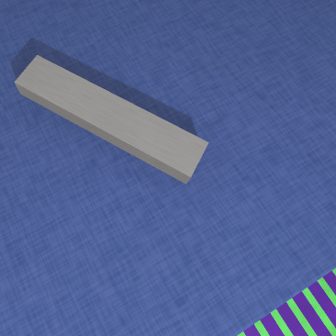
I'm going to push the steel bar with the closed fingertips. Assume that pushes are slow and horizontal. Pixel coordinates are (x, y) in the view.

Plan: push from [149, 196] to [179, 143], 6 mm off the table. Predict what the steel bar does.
It slides, and turns counterclockwise by about 20° (seen from above).
